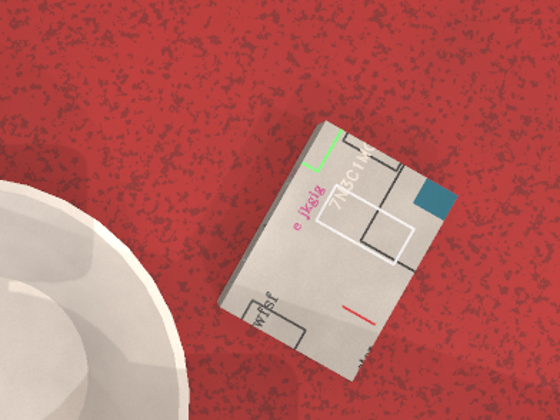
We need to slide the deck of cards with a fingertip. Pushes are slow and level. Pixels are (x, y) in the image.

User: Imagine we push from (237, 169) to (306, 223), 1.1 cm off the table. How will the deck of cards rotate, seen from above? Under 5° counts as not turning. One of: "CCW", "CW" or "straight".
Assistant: straight

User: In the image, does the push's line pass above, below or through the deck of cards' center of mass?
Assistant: Through it

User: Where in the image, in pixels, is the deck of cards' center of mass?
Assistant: (334, 250)

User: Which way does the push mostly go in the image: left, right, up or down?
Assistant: right
